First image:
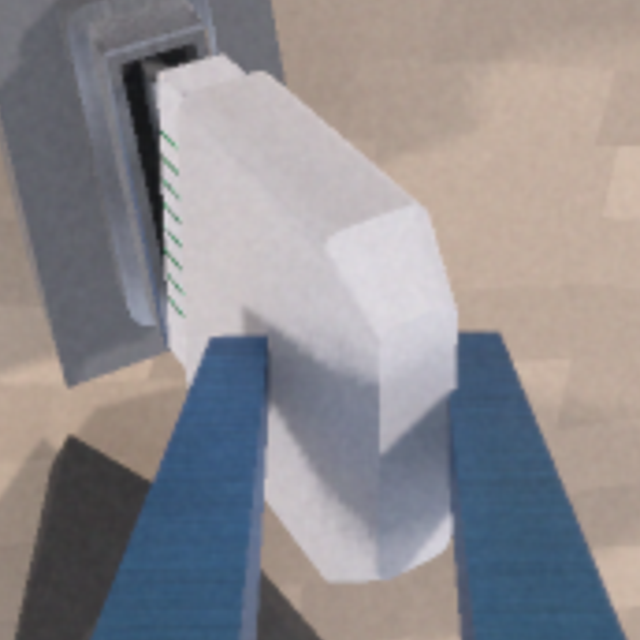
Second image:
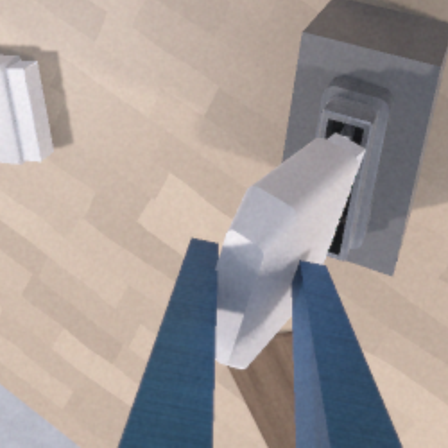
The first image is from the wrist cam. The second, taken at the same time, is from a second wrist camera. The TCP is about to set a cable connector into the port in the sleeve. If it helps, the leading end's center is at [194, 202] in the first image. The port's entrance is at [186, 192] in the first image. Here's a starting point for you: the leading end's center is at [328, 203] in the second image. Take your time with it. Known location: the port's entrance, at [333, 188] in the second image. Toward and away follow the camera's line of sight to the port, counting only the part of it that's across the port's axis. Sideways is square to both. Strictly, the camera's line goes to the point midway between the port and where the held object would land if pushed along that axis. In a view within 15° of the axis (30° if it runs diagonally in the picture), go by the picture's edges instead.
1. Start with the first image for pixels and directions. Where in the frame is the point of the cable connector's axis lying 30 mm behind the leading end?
[361, 384]

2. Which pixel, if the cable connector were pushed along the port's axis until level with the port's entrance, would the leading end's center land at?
[184, 182]

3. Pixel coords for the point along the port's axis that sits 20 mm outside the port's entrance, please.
[244, 303]

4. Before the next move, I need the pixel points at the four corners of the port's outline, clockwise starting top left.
[119, 64], [195, 41], [248, 310], [178, 336]

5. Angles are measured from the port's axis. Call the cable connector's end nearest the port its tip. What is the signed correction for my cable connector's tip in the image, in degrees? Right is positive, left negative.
9.4°

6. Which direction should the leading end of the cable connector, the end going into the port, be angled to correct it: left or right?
right

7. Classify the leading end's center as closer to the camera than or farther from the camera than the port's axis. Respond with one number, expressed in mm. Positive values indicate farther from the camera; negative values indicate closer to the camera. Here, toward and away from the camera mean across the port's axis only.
-1.1

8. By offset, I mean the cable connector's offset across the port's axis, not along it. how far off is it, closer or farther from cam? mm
closer, 1.1 mm

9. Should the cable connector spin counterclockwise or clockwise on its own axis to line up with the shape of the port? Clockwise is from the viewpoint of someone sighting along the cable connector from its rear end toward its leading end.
Counterclockwise

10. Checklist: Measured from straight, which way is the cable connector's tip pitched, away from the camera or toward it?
The tip is pitched 7.3° toward the camera.

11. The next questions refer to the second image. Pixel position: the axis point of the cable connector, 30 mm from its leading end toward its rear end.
[252, 274]

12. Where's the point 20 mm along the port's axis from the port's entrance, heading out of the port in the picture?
[306, 245]

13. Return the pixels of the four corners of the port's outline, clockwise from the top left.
[328, 118], [364, 128], [339, 255], [305, 244]

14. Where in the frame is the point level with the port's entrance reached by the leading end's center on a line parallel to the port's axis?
[333, 193]
